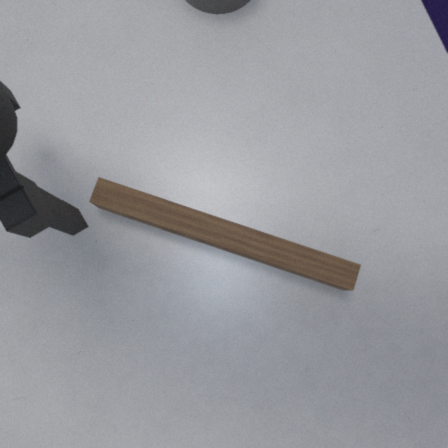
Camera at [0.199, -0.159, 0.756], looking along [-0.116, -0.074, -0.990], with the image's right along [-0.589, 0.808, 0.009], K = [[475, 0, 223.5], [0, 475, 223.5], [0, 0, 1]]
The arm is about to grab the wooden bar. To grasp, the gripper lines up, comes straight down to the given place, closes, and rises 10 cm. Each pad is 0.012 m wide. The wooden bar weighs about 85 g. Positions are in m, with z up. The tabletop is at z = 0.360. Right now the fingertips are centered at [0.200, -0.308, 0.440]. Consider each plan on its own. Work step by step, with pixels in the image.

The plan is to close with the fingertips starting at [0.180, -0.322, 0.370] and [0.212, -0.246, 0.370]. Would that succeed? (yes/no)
Open fingertips: [75, 155] and [124, 240]
Their height above the table: 0.010 m
Way in: clear.
The fingers overlap it by 0.022 m from their tips.
They meet a corner or a slope.
That's too steep for friction to hold.
Answer: no

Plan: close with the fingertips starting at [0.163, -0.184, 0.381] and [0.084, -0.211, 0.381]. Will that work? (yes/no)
Open fingertips: [220, 234] and [251, 138]
Their height above the table: 0.021 m
Way in: a finger hits the wooden bar at [227, 235].
Answer: no
